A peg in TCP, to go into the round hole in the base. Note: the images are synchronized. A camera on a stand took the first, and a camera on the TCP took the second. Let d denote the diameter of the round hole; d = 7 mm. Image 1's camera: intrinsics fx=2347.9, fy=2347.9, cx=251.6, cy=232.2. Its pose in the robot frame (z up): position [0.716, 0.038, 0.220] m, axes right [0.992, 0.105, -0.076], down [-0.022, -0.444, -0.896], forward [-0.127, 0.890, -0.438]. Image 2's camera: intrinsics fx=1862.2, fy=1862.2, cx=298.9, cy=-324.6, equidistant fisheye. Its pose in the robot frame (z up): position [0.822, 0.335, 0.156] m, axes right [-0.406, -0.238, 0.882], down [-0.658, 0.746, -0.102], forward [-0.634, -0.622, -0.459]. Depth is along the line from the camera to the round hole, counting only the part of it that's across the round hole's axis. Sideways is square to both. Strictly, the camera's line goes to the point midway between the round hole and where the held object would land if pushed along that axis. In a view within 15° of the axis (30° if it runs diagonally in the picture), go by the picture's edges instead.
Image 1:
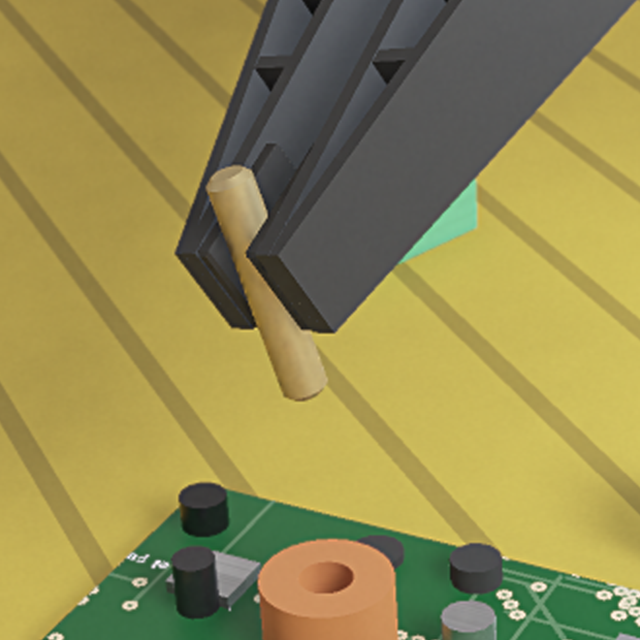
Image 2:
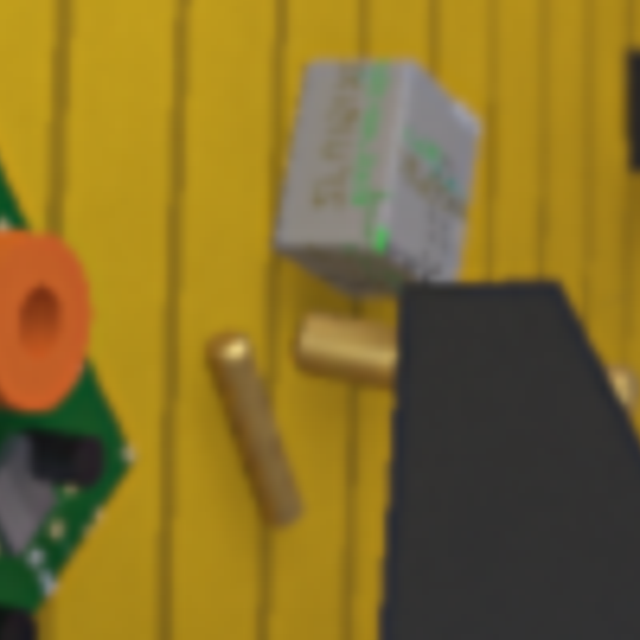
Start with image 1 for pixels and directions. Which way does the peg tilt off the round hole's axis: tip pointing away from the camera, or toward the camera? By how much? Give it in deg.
4° toward
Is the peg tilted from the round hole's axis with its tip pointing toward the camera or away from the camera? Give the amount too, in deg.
4° toward
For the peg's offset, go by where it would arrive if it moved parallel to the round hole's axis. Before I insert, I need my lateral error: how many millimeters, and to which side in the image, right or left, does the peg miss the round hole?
0.6 mm, left
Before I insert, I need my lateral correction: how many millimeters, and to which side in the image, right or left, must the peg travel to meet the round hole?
0.6 mm, right
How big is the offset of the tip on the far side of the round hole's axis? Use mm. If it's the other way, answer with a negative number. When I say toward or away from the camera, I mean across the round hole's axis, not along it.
-0.6
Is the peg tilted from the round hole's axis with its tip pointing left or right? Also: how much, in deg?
14° right
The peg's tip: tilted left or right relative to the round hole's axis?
Right
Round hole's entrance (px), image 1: (326, 577)
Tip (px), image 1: (307, 393)
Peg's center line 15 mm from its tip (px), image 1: (267, 284)
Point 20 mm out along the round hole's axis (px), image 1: (315, 441)
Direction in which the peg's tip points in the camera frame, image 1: [0.32, 0.88, 0.36]
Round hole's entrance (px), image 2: (40, 322)
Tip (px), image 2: (298, 340)
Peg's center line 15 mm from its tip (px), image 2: (465, 372)
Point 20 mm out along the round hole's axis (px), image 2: (223, 339)
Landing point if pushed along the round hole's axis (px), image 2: (45, 318)
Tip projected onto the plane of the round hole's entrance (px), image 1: (321, 580)
